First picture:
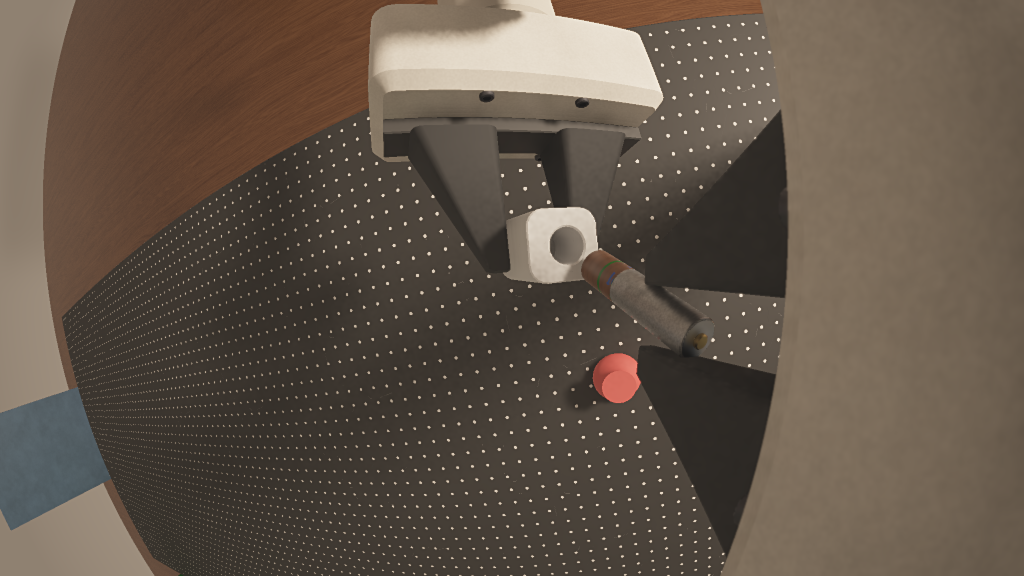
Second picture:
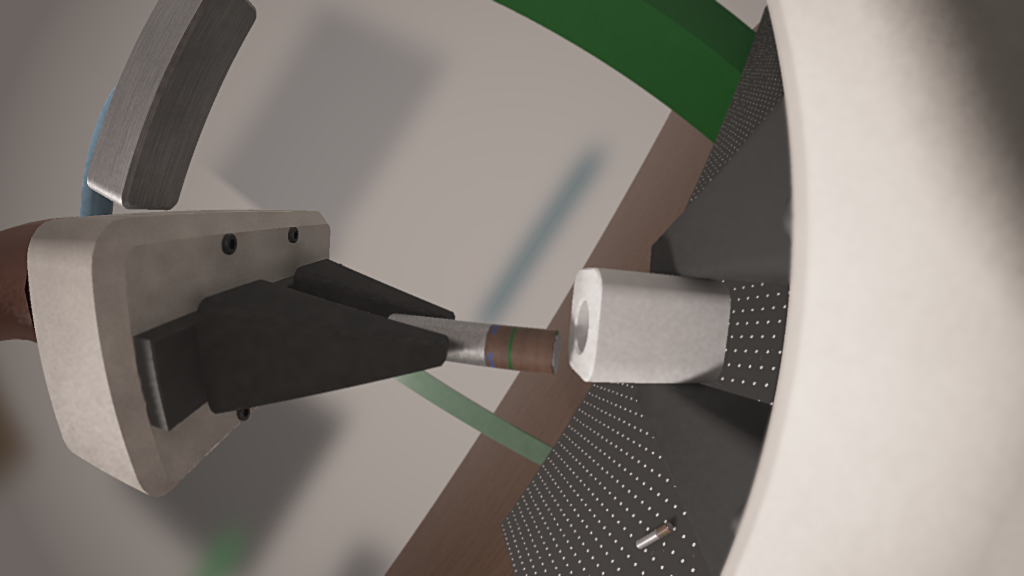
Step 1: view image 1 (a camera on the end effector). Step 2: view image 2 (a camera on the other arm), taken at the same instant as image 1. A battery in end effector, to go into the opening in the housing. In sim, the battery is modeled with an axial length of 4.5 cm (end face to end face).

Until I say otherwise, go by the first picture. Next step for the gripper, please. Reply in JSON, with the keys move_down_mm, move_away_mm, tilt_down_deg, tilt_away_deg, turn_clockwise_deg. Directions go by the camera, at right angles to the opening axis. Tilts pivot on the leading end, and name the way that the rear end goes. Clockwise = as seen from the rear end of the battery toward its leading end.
{"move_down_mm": -6.4, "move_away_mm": -7.5, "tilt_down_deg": -20, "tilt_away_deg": -2, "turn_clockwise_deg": 0}
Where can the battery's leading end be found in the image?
[596, 266]
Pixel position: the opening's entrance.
[567, 245]
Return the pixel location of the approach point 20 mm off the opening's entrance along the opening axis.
[602, 242]
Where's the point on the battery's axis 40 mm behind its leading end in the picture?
[686, 331]
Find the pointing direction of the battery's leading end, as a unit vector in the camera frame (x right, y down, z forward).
[-0.33, -0.39, 0.86]
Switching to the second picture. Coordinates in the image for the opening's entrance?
[581, 326]
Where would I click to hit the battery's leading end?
[557, 352]
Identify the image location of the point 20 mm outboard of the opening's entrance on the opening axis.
[486, 319]
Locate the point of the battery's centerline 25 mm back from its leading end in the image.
[457, 341]
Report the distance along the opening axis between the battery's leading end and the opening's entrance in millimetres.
3.2 mm
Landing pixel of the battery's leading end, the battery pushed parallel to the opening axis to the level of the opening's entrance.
[570, 353]
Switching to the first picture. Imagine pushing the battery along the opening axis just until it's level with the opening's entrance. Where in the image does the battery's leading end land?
[590, 266]
